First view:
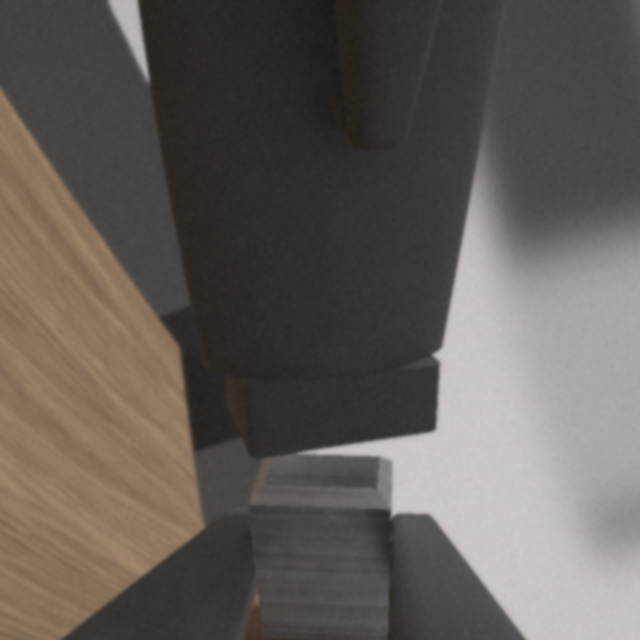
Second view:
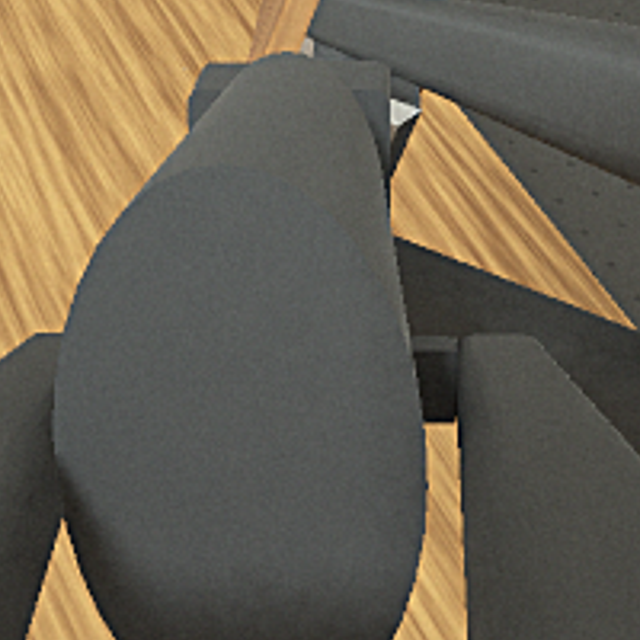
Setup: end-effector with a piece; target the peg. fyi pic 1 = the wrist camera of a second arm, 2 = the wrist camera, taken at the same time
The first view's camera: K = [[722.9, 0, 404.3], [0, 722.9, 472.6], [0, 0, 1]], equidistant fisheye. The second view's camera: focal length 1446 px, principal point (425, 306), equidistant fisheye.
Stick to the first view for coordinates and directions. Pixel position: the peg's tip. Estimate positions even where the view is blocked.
(323, 469)
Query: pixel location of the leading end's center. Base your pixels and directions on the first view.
(327, 416)
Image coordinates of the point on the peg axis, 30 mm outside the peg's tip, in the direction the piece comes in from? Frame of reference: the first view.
(319, 263)
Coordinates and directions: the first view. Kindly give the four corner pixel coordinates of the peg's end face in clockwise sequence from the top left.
(273, 452), (379, 455), (377, 488), (263, 484)
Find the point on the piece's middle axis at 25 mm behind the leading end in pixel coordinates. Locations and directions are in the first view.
(326, 243)
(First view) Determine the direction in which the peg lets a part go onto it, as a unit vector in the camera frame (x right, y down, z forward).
[-0.03, 0.85, 0.52]
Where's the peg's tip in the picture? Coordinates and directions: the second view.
(333, 174)
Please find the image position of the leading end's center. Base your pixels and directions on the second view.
(298, 181)
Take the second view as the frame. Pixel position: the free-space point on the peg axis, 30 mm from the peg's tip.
(329, 295)
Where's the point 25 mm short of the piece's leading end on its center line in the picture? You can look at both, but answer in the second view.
(278, 281)
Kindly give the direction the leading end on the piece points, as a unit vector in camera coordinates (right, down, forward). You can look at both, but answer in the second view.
[-0.01, -0.44, 0.90]
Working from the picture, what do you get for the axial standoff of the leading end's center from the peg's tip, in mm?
6 mm
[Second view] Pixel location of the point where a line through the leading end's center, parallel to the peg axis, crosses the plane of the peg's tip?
(300, 159)
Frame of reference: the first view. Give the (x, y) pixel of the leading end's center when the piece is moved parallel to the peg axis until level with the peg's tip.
(328, 455)
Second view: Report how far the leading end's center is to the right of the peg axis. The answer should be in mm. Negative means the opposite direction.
-4
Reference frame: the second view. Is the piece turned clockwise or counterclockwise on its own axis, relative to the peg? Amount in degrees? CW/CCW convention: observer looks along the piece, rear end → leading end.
counterclockwise, 22°
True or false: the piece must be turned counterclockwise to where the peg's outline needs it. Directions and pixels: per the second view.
False
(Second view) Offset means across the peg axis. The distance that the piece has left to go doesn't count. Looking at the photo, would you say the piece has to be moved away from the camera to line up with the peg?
Yes
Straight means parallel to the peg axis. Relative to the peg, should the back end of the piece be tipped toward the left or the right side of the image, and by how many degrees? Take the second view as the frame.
Toward the right side, 2 degrees
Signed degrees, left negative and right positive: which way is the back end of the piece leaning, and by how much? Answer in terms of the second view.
-2°
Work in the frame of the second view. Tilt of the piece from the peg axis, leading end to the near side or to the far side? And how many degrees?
far side, 1°
